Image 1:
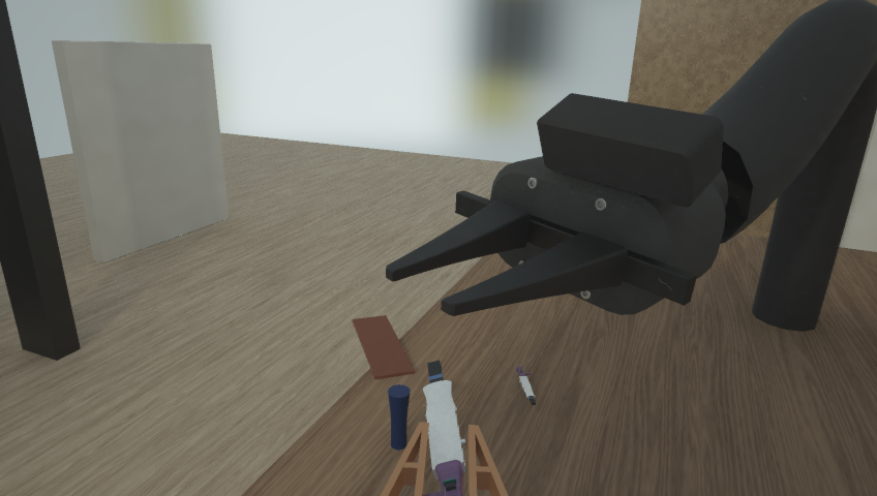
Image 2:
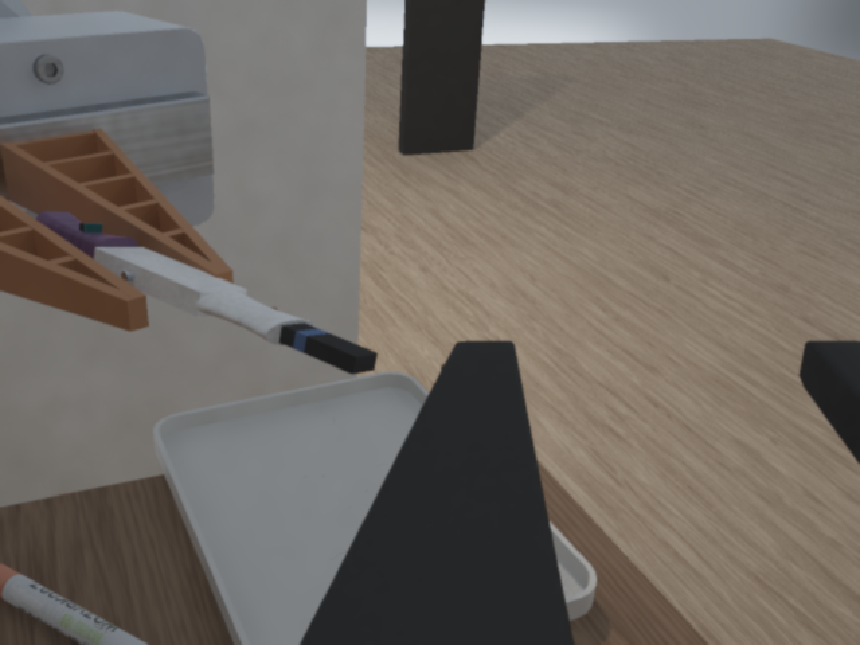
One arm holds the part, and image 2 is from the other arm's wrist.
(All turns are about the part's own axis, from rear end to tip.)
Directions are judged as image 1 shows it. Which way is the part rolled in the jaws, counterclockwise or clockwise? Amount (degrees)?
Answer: counterclockwise, 15°
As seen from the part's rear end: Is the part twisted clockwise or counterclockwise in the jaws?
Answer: counterclockwise
